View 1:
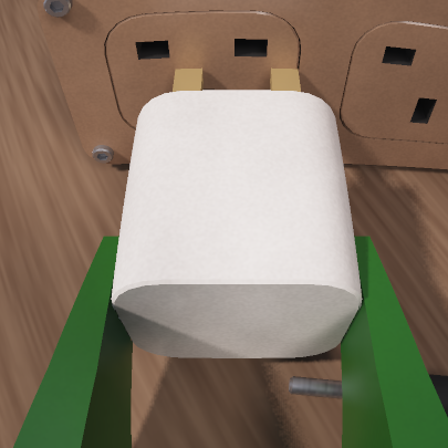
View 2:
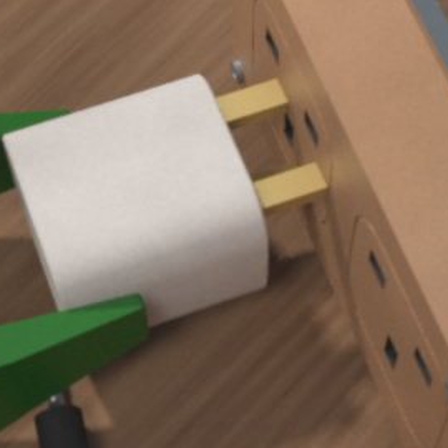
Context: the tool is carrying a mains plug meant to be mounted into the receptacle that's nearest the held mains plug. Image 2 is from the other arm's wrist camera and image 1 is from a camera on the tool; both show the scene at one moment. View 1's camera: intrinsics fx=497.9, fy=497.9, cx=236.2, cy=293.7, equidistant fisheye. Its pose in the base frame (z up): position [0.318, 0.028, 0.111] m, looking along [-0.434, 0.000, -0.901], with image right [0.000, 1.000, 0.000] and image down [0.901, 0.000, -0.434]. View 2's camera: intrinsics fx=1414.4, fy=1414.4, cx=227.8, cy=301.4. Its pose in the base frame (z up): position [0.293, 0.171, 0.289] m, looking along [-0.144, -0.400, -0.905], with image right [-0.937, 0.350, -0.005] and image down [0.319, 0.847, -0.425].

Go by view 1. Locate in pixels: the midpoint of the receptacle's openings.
(203, 79)

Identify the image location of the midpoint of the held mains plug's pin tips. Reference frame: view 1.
(236, 102)

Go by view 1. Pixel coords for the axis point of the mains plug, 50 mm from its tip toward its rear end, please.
(236, 281)

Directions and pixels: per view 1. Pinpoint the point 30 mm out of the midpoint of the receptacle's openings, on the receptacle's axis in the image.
(197, 175)

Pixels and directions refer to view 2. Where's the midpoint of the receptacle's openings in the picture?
(289, 111)

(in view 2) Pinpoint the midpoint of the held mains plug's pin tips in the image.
(301, 159)

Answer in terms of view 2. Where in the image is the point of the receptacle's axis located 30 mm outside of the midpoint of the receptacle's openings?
(157, 154)

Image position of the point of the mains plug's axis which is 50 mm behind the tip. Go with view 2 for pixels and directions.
(81, 231)

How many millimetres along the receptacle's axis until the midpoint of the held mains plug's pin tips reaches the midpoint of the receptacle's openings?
0 mm

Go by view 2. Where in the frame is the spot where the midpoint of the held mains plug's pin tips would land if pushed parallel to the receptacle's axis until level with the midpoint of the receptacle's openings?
(302, 159)

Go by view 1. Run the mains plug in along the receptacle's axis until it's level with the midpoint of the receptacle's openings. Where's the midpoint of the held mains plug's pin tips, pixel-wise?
(236, 101)

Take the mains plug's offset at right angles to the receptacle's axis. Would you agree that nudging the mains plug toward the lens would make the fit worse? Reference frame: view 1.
No

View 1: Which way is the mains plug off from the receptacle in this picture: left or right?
right

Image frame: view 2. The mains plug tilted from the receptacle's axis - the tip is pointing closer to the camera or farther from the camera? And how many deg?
0 degrees
